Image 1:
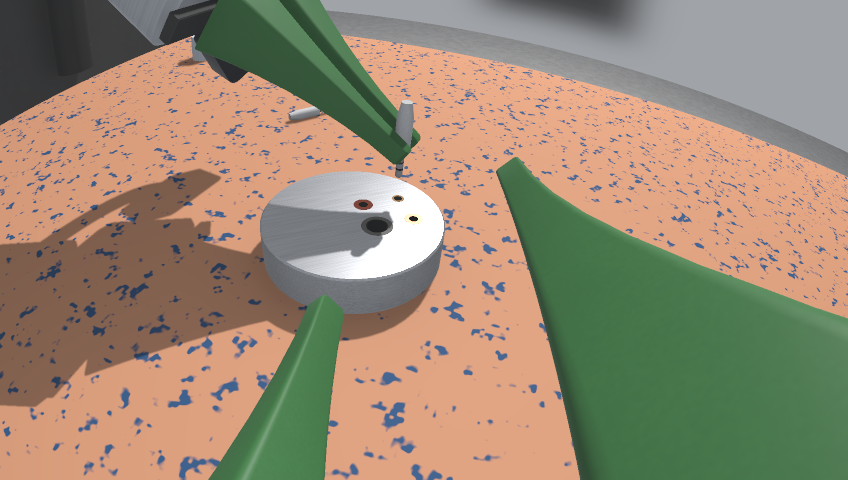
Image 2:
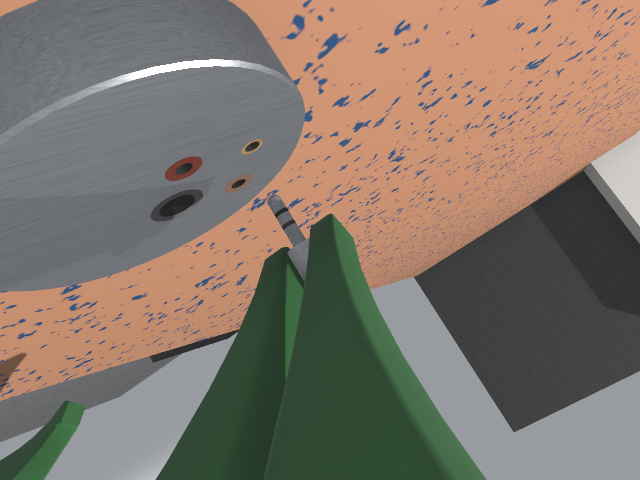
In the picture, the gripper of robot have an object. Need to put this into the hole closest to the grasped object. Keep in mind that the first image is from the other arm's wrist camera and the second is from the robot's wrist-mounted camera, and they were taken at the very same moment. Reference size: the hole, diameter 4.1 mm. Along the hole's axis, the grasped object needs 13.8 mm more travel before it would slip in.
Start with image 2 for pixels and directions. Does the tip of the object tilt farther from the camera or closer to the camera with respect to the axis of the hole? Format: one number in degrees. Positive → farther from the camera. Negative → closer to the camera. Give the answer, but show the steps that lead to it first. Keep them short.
Tip at (272, 197)
10 mm back along its center line: (292, 231)
If it were straight, that would be at (292, 231)
The difference has a component of 0.3 px farther from the camera
At about 1.04 px/mm, that's 0.3 / 1.04 = 0.3 mm
Its tail end leans asin(0.3 / 10) = 2° that way, so its tip points closer to the camera
Answer: -2
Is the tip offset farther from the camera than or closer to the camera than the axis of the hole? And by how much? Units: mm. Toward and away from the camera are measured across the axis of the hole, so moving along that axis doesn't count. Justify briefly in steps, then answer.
Image 2: tip at (272, 197), hole at (252, 146)
Image 1: tip at (398, 176), hole at (397, 198)
Let g be the gap along the axis, d the offset away from image 2's camera, and s the offset to the right in image 2
s ≈ -2.2 mm
In image 2 it looks 12.9 mm out along the axis: 0.91 g + 0.42 d = 12.9
In image 1 it looks -0.7 mm across the axis (right is positive): 0.81 d + 0.59 s = -0.7
Solving: g = 13.8 mm, d = 0.7 mm
Answer: farther, 0.7 mm
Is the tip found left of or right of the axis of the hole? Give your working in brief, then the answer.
Tip at (272, 197), hole at (252, 146)
Gap along the axis ≈ 13.8 mm
Pushed straight in, it lands at (245, 152)
Its miss has a component of 8.9 px left
Scale that way ≈ 4.01 px/mm
Offset = 8.9 / 4.01 = 2.2 mm
Answer: left
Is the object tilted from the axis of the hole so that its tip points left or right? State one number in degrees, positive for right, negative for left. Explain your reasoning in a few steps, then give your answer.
Tip at (272, 197)
10 mm back along its center line: (292, 231)
If it were straight, that would be at (292, 231)
The difference has a component of 0.2 px right
At about 4.16 px/mm, that's 0.2 / 4.16 = 0.0 mm
Its tail end leans asin(0.0 / 10) = 0° that way
Answer: 0
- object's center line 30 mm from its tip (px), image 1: (405, 119)
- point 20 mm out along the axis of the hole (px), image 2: (292, 212)
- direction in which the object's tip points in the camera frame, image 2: [-0.52, -0.84, 0.18]
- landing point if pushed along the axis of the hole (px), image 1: (396, 200)
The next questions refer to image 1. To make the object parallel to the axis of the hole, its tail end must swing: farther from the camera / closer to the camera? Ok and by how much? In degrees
farther, 1°
